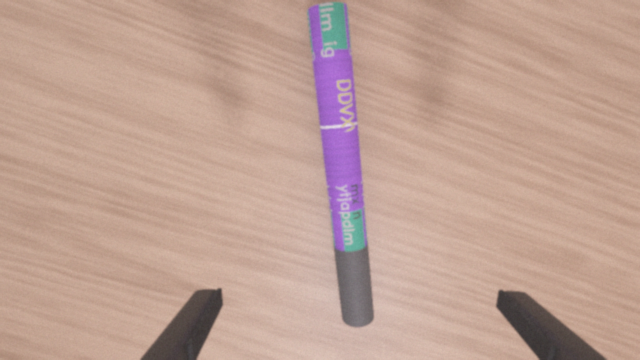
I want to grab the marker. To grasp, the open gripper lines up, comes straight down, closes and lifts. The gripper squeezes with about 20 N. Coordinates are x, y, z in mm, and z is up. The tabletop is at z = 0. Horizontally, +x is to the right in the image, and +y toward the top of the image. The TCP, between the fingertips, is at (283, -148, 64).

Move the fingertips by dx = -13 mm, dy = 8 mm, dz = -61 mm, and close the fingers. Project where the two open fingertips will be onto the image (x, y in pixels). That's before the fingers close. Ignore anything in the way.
(234, 200) and (400, 201)

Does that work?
Yes

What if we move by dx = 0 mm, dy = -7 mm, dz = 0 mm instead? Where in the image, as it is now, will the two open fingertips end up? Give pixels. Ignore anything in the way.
(224, 317) and (493, 319)

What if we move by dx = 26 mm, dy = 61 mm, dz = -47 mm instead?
(315, 81) and (522, 80)

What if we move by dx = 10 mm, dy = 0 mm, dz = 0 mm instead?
(258, 296) and (533, 298)

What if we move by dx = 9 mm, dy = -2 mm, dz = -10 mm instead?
(259, 282) and (507, 284)

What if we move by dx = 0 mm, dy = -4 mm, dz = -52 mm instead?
(259, 233) and (432, 234)

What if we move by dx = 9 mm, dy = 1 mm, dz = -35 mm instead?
(274, 238) and (473, 239)

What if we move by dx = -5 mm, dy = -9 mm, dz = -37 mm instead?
(241, 258) and (432, 259)
